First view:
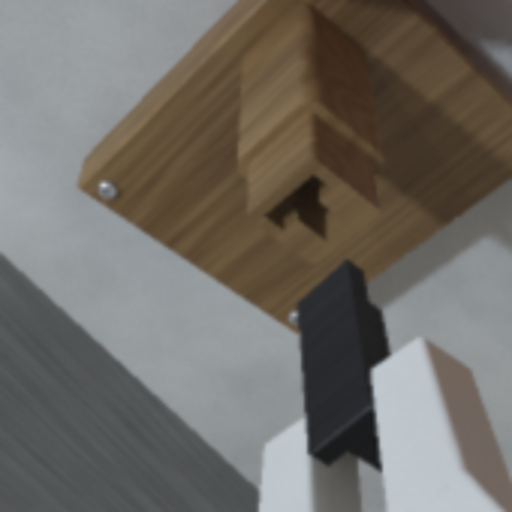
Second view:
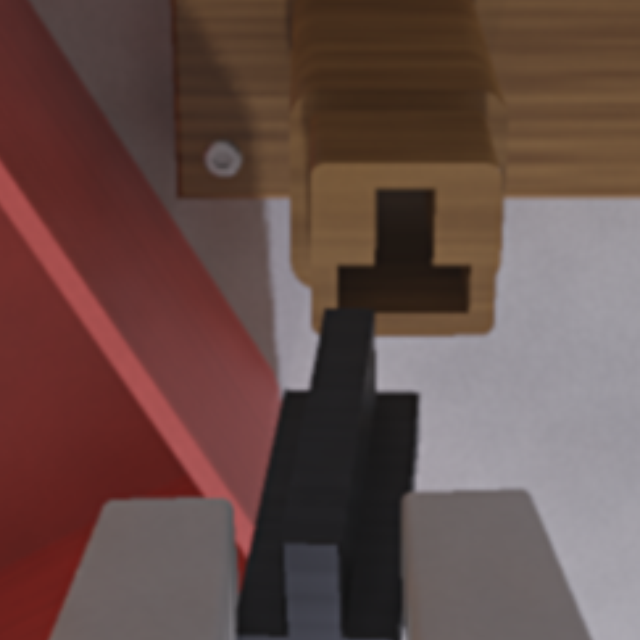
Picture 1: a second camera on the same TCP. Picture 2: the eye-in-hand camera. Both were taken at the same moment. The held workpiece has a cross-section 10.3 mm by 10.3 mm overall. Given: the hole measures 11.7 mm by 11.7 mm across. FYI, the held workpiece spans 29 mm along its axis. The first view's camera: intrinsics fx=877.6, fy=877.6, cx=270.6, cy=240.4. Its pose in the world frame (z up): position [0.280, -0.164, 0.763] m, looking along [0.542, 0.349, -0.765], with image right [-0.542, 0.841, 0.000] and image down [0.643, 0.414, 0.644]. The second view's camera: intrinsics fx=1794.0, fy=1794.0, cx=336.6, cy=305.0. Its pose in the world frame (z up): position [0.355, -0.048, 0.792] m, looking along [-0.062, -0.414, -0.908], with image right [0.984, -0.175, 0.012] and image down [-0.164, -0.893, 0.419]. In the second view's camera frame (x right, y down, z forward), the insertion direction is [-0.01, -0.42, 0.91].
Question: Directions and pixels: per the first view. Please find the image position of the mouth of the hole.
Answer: [313, 214]

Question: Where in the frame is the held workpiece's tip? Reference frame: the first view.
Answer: [347, 299]

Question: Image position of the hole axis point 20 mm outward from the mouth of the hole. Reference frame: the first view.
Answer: [318, 298]

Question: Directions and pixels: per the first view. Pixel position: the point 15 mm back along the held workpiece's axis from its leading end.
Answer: [358, 369]

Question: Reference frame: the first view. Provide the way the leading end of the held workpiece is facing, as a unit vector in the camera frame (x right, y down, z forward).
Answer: [-0.02, -0.55, 0.83]

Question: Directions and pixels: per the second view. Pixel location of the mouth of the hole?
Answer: [404, 252]

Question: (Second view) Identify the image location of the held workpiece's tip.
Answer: [351, 367]

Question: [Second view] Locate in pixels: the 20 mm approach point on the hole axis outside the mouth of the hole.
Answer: [416, 354]

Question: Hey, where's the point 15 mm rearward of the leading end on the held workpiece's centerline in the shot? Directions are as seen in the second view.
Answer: [333, 479]

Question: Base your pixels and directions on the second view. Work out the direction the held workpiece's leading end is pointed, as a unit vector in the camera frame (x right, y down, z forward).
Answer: [0.09, -0.47, 0.88]

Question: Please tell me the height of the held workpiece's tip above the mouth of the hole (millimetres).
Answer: 23.5

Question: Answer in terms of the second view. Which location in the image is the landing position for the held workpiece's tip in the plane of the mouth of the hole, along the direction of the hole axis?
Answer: [346, 245]

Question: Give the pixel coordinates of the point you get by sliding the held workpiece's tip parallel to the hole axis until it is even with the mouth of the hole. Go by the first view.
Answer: [337, 199]

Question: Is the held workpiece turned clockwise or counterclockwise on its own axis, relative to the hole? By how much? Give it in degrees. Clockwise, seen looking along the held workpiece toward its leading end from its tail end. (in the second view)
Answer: 2° counterclockwise

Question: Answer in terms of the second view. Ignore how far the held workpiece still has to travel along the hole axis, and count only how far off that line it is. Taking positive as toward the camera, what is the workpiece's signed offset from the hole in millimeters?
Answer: +1.1 mm

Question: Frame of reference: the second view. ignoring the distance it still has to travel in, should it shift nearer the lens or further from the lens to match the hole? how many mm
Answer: further from the lens, 1.1 mm

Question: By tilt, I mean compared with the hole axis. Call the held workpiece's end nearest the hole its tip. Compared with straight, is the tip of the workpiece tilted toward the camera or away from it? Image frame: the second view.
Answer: The tip is tilted 3° toward the camera.

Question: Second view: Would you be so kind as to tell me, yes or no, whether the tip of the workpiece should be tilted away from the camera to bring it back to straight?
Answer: Yes

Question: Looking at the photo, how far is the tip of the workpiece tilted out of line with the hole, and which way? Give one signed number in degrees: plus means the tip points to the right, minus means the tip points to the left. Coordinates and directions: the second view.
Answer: 6°

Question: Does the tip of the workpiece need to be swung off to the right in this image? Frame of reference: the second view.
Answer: No.
